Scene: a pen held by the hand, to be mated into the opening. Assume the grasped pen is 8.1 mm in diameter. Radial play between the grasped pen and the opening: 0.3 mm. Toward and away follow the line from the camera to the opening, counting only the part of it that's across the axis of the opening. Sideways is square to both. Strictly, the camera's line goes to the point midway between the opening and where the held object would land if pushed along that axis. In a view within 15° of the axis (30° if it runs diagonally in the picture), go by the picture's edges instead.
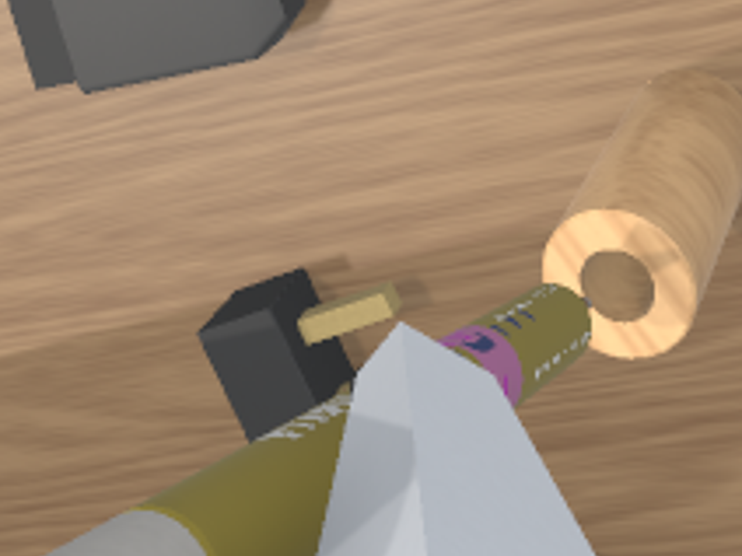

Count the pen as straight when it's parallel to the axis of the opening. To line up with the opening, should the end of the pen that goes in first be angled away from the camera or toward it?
toward
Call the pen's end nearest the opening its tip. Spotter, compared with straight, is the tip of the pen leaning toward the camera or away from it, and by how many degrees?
Away from the camera, 20°
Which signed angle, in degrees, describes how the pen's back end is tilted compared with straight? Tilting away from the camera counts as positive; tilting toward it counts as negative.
-20°
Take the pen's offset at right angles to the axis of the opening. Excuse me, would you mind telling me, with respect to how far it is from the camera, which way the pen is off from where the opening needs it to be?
Too far from the camera
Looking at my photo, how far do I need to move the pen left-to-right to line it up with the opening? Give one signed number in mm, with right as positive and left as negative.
+2.1 mm
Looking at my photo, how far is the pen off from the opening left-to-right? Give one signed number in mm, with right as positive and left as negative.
-2.1 mm
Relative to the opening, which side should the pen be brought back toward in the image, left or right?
Right
